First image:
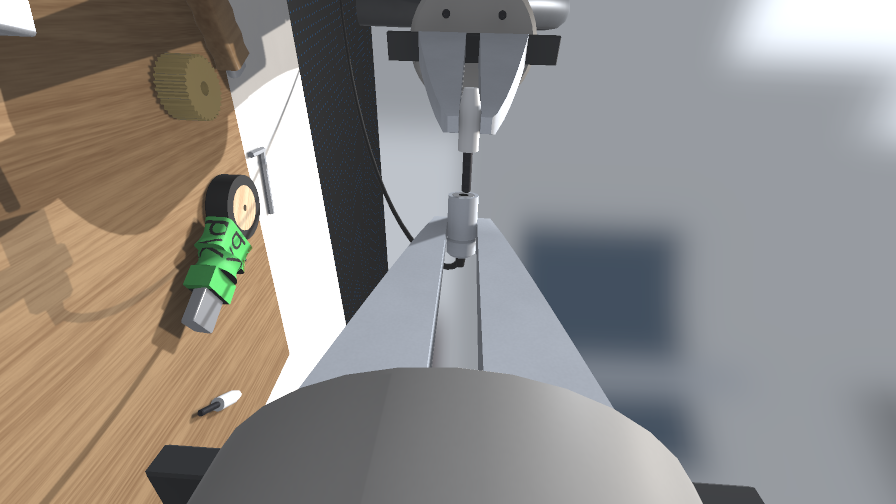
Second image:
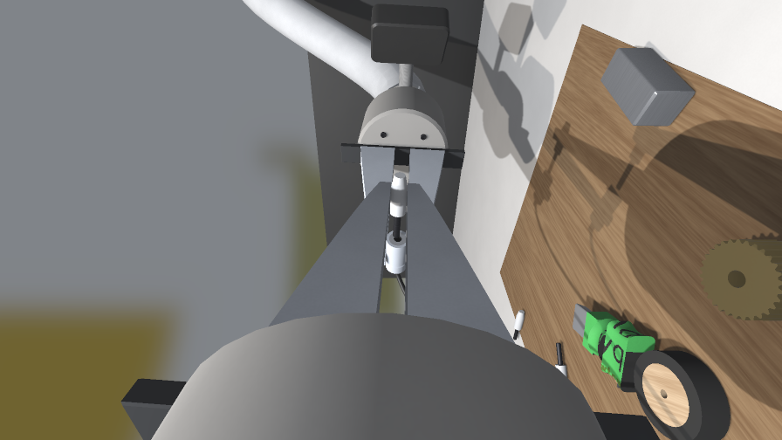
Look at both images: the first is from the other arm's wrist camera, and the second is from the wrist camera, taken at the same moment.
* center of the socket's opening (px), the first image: (463, 194)
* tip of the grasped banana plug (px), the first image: (466, 191)
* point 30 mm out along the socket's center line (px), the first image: (467, 122)
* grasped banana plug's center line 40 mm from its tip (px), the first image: (470, 92)
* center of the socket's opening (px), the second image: (397, 238)
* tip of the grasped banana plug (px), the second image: (396, 236)
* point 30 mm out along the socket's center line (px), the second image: (400, 202)
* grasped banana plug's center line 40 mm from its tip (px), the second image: (399, 178)
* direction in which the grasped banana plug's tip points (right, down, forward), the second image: [-0.03, 0.75, 0.66]
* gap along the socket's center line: 1.6 mm
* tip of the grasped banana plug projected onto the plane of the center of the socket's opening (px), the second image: (396, 237)
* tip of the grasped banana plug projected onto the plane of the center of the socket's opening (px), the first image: (465, 195)
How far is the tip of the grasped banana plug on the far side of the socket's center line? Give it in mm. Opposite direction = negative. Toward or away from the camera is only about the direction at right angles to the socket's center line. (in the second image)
0.6
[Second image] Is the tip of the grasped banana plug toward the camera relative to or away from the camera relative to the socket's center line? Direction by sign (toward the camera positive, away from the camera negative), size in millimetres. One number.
-0.6
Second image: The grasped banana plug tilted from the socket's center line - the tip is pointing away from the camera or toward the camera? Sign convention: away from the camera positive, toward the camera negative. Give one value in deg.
-7
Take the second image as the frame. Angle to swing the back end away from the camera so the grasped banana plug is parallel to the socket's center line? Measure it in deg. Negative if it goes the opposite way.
-7
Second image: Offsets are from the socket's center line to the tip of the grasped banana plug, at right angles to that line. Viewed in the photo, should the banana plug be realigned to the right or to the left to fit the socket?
Right
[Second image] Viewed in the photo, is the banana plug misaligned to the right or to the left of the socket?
Left
